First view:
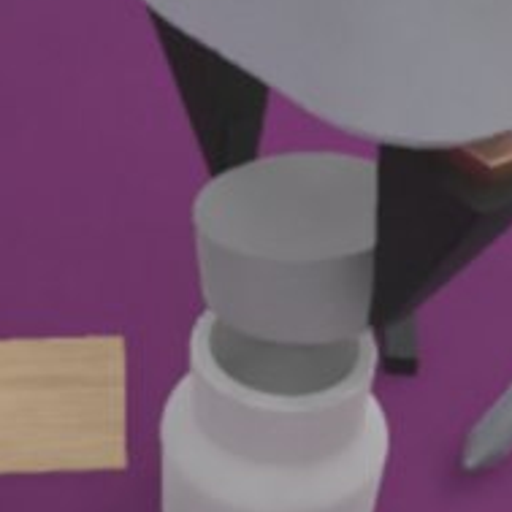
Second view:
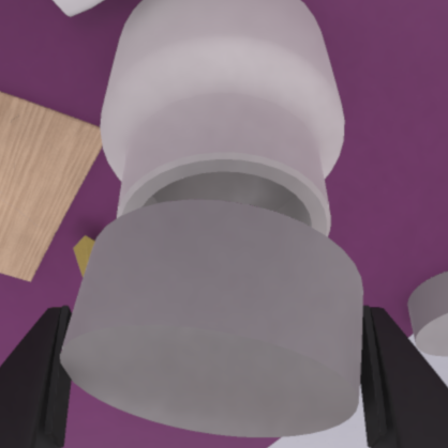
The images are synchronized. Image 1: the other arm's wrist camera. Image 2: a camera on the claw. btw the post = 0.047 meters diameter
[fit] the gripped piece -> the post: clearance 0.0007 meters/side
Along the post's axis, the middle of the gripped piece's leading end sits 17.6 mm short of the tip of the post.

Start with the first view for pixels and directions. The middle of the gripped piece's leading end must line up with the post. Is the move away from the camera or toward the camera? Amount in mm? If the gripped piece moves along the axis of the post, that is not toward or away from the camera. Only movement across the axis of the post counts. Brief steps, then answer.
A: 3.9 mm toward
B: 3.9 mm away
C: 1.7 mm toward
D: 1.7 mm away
The first view: leading end at (309, 280), post at (284, 342)
The second view: leading end at (224, 286), post at (223, 234)
Let g be the gap along the axis, d the offset away from the first view's camera, and s the offset to the right in the first view
s ≈ 4.4 mm
In the first view it looks 15.7 mm out along the axis: 0.75 g + 0.66 d - 0.01 s = 15.7
In the second view it looks 10.0 mm out along the axis: 0.78 g - 0.43 d - 0.46 s = 10.0
Solving: g = 17.6 mm, d = 3.9 mm
=> A

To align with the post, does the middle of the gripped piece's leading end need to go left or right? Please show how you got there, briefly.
Leading end at (309, 280), post at (284, 342)
Gap along the axis ≈ 17.6 mm
Pushed straight on, it lands at (302, 334)
Its miss has a component of 17.2 px right
Scale that way ≈ 3.94 px/mm
Offset = 17.2 / 3.94 = 4.4 mm
=> left

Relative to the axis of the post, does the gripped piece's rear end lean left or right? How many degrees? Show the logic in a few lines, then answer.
Leading end at (309, 280)
20 mm back along its center line: (305, 208)
If it were straight, that would be at (317, 212)
The difference has a component of 12.3 px left
At about 4.33 px/mm, that's 12.3 / 4.33 = 2.8 mm
Its rear end leans asin(2.8 / 20) = 8° that way, so its leading end points right
=> left, 8°

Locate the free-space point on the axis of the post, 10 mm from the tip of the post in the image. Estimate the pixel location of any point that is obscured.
(287, 312)

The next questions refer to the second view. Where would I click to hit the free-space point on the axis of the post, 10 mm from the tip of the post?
(224, 271)

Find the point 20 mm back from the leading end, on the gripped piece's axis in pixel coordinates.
(208, 384)

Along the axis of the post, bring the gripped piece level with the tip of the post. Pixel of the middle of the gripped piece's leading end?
(224, 216)

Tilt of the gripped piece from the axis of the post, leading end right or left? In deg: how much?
right, 9°

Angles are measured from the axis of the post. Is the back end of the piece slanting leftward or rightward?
It slants leftward.
